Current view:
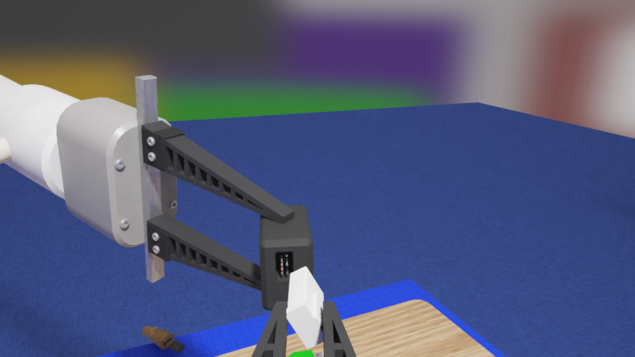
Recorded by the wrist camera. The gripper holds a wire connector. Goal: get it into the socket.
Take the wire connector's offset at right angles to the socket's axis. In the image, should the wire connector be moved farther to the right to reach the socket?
No
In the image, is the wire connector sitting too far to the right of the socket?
Yes
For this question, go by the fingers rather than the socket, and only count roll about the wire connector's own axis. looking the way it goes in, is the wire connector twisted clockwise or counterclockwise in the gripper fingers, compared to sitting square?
counterclockwise
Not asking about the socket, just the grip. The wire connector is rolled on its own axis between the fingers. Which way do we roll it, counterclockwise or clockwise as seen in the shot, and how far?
Clockwise, 28°
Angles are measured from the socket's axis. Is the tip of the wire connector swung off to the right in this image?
Yes.
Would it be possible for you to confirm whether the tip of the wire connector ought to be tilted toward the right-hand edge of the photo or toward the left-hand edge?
It ought to be tilted toward the left-hand edge.
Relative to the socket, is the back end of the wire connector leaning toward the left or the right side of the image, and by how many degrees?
Toward the left side, 5 degrees
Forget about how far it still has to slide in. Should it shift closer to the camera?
No
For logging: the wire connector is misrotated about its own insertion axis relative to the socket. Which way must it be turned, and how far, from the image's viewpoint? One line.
clockwise 28 degrees
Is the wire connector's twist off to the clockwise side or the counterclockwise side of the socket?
counterclockwise
